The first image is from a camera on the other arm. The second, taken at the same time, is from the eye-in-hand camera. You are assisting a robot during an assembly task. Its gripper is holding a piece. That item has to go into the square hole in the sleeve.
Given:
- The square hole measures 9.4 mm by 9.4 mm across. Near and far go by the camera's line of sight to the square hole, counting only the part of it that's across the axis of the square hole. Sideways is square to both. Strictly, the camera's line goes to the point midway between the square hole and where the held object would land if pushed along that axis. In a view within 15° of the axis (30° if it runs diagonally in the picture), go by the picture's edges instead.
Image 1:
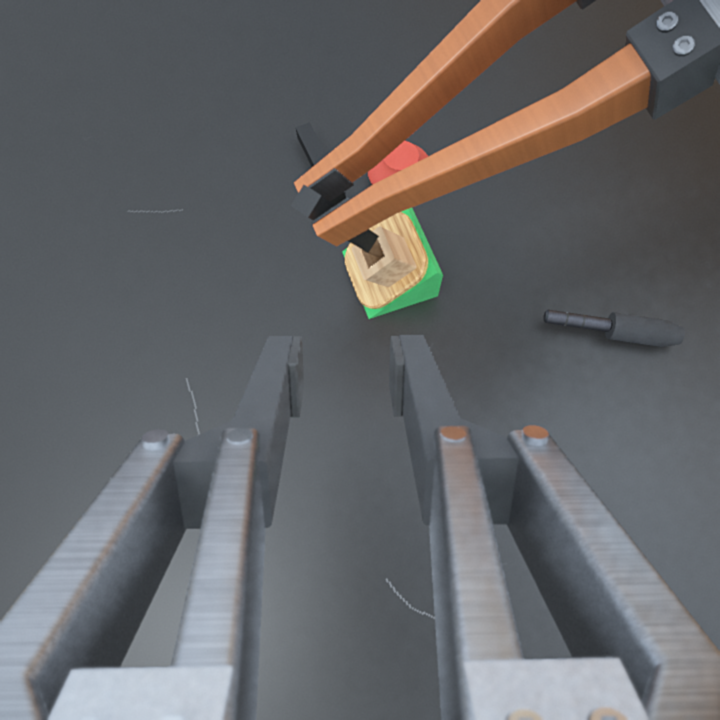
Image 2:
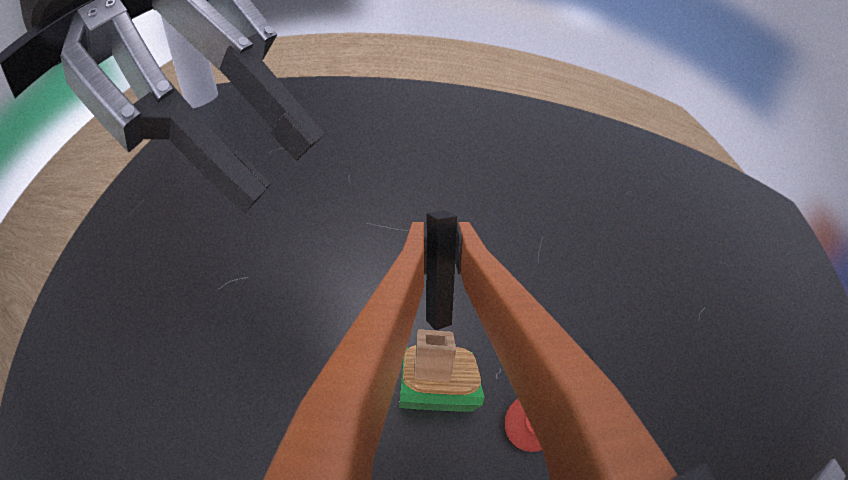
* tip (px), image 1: (366, 239)
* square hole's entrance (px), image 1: (372, 253)
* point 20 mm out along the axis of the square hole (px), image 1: (343, 241)
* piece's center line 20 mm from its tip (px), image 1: (344, 225)
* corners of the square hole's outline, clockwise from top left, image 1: (360, 250), (376, 238), (384, 256), (368, 268)
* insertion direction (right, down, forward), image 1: [0.59, 0.08, 0.80]
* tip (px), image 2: (438, 322)
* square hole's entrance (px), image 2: (436, 339)
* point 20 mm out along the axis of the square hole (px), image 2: (441, 301)
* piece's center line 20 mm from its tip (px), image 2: (440, 283)
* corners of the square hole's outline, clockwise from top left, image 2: (426, 333), (445, 335), (446, 345), (426, 343)
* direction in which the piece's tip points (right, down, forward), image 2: [0.00, 0.93, 0.38]
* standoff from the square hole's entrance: 1.2 cm
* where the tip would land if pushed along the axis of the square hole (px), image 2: (435, 345)
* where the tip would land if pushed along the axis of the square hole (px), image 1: (382, 246)

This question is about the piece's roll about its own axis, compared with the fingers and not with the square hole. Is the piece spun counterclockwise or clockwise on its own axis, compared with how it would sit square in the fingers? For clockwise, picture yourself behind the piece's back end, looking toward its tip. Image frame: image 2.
counterclockwise

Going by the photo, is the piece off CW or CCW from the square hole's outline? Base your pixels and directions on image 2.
It's off 28° CCW.

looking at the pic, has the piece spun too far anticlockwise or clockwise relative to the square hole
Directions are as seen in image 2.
anticlockwise

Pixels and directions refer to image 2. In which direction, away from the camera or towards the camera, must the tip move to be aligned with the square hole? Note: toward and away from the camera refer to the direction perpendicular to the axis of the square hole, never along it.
away

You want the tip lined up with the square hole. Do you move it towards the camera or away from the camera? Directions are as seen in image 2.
away

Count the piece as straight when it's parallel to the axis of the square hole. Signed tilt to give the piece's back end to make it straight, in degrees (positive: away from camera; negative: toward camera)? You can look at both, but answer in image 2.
+11°

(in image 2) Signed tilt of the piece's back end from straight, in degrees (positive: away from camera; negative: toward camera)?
-11°

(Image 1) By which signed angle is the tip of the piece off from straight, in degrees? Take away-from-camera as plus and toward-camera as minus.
+11°

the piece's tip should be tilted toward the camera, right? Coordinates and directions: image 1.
yes

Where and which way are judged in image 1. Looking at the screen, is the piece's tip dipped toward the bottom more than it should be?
Yes

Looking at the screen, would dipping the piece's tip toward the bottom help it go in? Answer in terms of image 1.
No
